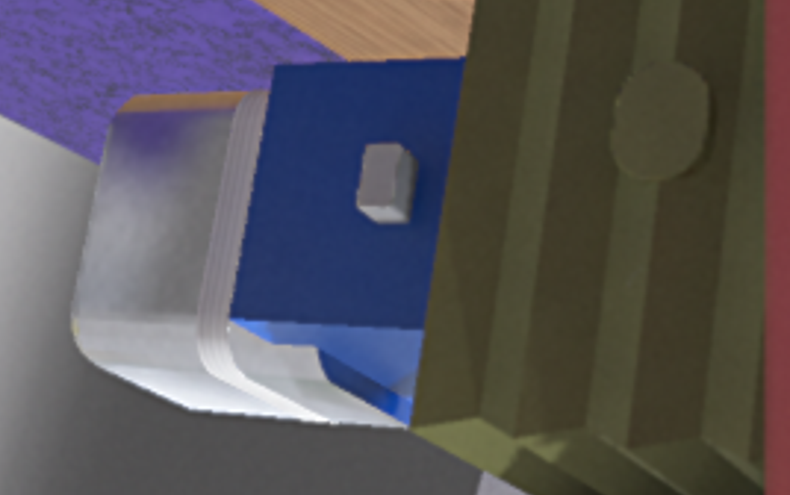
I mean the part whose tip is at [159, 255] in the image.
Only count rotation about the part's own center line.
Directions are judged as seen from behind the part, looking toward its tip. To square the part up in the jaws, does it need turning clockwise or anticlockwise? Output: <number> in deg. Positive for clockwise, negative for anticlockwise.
-17

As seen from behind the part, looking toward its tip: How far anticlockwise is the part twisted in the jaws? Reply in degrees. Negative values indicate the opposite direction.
-17
